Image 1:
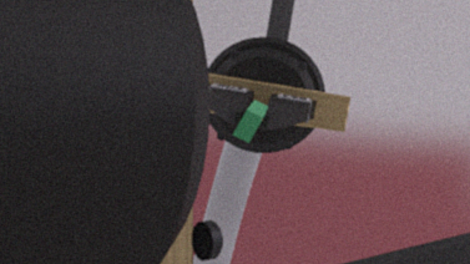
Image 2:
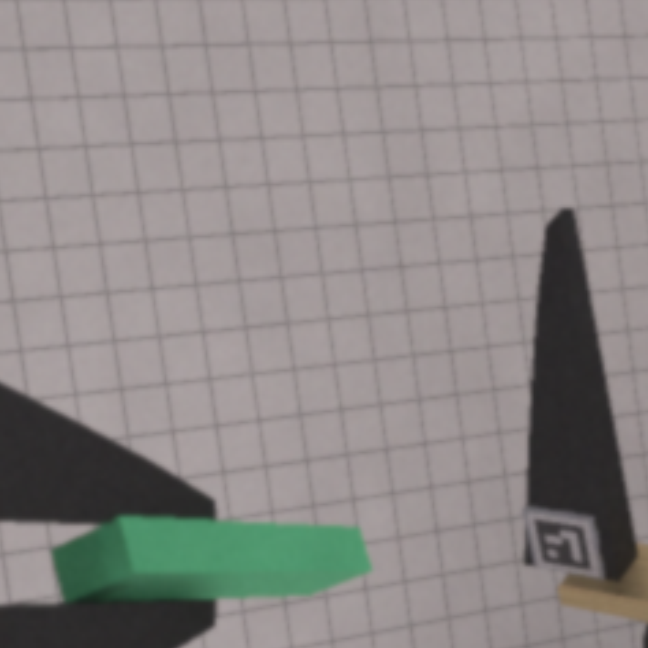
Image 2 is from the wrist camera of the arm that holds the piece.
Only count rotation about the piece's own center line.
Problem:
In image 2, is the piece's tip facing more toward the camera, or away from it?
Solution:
Away
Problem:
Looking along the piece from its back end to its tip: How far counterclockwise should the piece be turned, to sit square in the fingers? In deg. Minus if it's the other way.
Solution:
-19
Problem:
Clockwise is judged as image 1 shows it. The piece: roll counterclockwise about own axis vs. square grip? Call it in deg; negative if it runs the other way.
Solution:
-19
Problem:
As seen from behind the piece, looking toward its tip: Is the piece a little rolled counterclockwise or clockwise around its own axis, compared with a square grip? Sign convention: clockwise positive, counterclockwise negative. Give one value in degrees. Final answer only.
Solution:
-19
